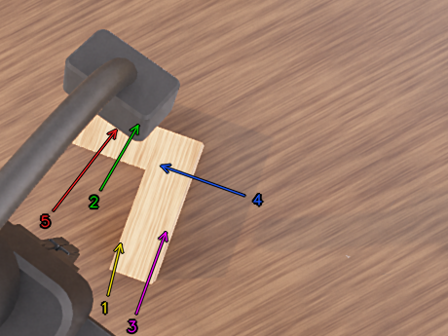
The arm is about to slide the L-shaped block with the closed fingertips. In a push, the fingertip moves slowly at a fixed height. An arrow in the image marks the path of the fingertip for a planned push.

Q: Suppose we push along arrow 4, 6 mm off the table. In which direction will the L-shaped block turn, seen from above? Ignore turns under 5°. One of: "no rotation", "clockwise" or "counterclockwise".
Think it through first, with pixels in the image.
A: The push goes from (244, 195) to (161, 165).
In the image, it goes mostly left.
The center of mass is at (144, 181).
The push's line passes above the center of mass.
Pushing left, above the center of mass, turns it counterclockwise.
Answer: counterclockwise
